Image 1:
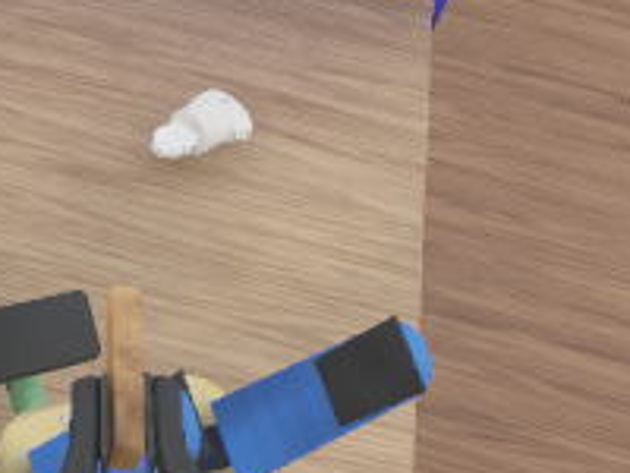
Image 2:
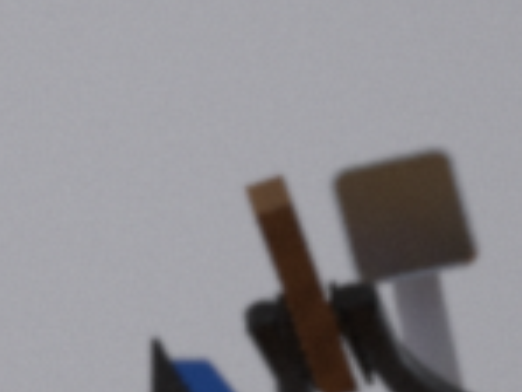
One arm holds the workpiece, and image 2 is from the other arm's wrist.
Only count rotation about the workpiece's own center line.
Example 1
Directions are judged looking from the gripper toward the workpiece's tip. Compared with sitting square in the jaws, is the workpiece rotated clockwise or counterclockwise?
clockwise
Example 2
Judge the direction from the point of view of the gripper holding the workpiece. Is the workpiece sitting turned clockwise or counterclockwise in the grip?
clockwise
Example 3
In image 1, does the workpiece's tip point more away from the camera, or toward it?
away
